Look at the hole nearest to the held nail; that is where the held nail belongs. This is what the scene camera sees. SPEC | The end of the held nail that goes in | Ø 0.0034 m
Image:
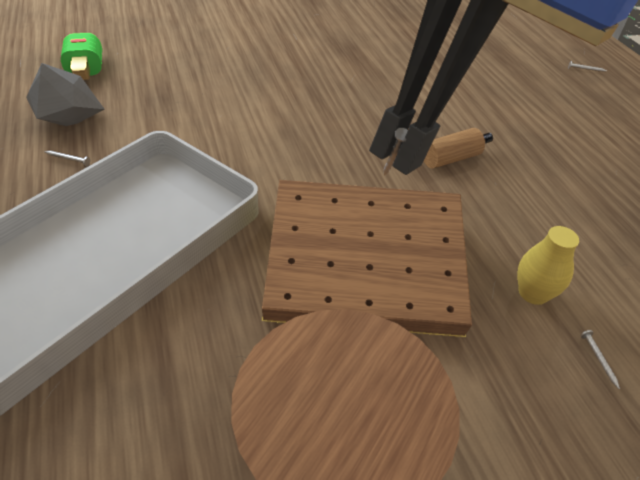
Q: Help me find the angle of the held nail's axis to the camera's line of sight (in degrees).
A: 36 degrees
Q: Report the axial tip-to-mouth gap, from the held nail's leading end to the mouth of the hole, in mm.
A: 56.1 mm
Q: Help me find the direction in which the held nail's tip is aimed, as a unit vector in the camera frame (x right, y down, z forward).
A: [-0.14, 0.44, 0.89]
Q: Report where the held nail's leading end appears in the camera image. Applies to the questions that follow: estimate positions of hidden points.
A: [384, 175]
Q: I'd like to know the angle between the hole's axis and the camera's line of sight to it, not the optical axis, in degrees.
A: 33 degrees
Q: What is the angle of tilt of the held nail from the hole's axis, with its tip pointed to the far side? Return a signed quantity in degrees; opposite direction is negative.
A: 4
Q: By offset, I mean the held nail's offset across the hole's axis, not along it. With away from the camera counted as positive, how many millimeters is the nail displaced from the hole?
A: 2.1 mm
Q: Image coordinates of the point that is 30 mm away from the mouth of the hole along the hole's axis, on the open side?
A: [376, 206]
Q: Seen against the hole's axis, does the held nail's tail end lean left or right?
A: right
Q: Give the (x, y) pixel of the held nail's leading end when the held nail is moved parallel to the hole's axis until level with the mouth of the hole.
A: [371, 231]
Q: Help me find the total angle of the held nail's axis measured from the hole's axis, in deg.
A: 8 degrees
